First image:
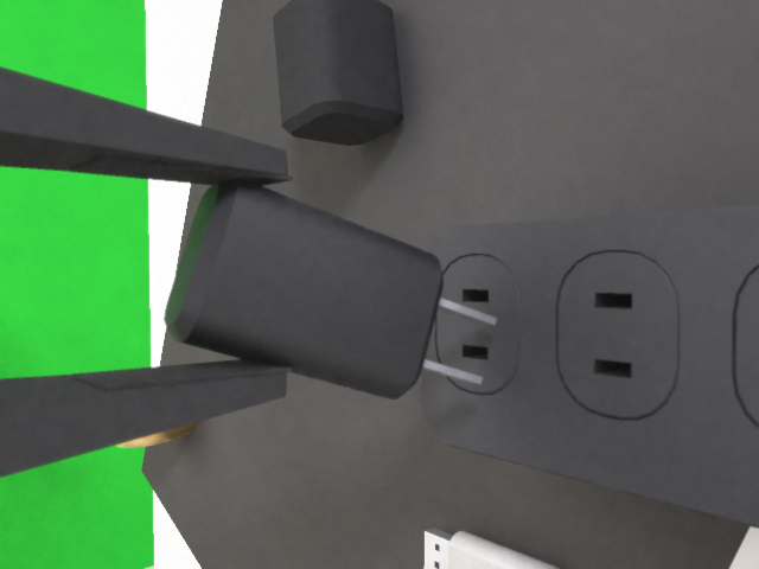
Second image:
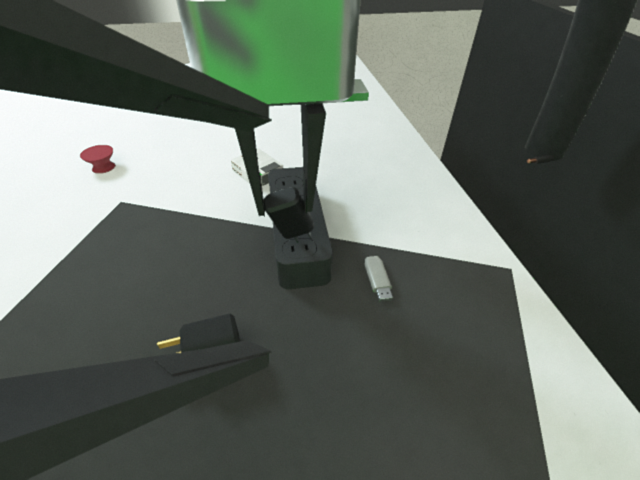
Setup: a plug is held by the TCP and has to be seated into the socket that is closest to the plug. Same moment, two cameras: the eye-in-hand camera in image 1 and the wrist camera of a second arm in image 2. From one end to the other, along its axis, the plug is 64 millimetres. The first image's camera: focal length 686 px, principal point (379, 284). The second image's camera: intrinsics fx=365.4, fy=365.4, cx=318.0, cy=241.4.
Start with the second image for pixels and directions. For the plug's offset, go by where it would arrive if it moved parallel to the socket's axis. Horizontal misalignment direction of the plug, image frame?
right

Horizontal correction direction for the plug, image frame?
left

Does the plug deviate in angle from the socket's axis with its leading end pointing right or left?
Right

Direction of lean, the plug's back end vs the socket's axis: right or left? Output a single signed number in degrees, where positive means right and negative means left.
-16

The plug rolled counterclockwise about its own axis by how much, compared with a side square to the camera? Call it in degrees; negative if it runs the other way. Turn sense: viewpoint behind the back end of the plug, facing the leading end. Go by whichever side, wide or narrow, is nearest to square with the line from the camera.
-17

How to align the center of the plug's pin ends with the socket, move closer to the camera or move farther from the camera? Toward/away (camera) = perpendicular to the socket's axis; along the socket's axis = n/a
Closer

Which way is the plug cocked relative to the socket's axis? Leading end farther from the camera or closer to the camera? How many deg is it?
15° farther

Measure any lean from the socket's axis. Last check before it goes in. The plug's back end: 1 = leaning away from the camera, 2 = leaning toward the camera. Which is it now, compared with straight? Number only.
2
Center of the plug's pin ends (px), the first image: (481, 350)
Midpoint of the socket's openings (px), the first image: (475, 324)
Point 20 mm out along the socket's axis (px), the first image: (409, 328)
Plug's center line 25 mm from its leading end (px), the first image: (382, 317)
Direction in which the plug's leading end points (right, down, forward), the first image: [0.85, 0.30, 0.44]
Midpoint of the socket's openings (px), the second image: (299, 248)
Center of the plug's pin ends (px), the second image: (304, 238)
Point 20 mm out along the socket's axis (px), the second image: (299, 232)
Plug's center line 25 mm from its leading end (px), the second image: (295, 223)
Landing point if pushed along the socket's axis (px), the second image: (304, 242)
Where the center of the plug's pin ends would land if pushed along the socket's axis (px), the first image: (498, 348)
